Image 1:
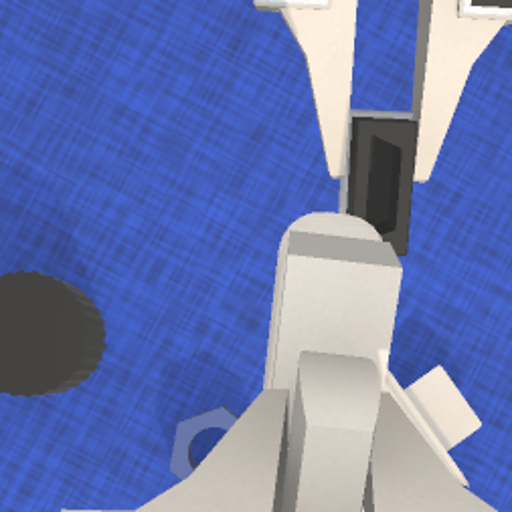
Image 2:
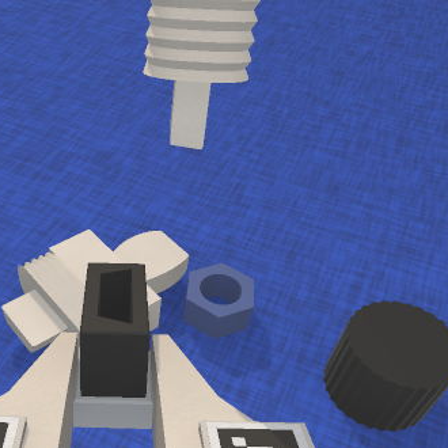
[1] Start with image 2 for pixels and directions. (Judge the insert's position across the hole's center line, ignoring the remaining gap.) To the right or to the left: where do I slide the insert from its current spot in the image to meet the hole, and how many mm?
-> To the left, 13.4 mm
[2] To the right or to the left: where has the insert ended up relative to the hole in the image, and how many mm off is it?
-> To the right, 13.4 mm
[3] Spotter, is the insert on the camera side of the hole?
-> No
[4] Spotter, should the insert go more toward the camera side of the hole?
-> Yes
